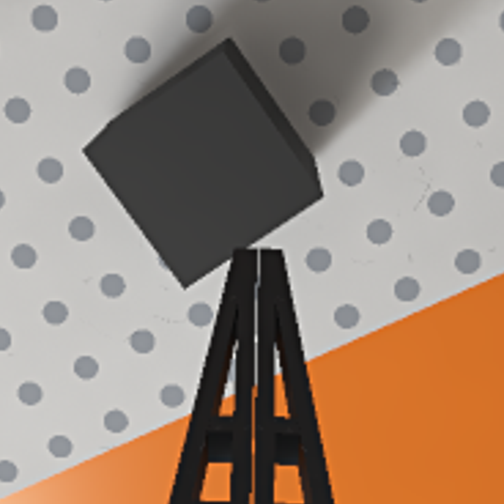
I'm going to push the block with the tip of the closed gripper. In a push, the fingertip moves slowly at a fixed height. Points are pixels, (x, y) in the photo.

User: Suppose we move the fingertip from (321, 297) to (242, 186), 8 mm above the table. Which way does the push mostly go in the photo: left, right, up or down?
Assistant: up

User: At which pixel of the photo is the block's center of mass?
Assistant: (208, 155)

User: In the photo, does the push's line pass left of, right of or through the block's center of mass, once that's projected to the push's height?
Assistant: Through it

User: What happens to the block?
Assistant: It slides along with almost no turn.
